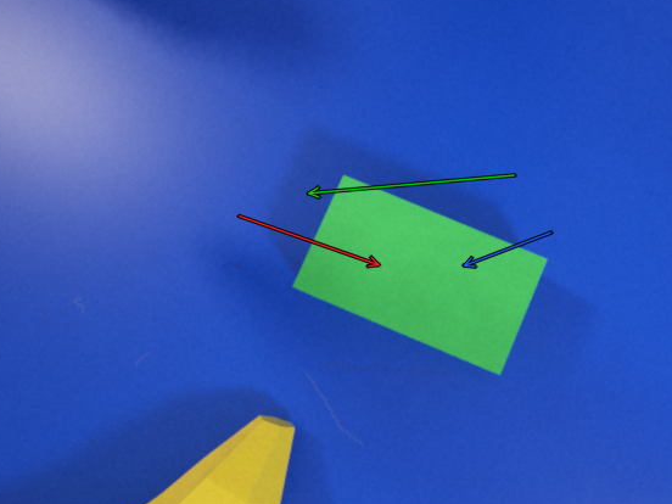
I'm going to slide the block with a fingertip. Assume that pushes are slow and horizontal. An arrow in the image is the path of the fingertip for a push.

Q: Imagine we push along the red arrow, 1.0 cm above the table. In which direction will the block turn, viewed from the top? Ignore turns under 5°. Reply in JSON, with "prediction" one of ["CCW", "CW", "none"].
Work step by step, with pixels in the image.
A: The push goes from (238, 216) to (378, 264).
In the image, it goes mostly right.
The center of mass is at (422, 278).
The push's line passes through the center of mass.
Pushing right, through the center of mass, slides it with almost no turn.
Answer: {"prediction": "none"}
